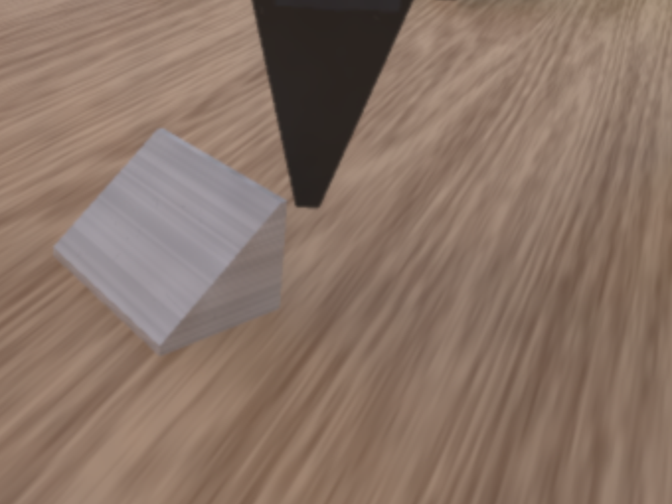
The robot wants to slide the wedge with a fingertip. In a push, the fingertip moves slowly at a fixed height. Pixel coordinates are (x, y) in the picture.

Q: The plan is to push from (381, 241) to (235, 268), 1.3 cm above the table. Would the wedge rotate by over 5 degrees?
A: Yes.
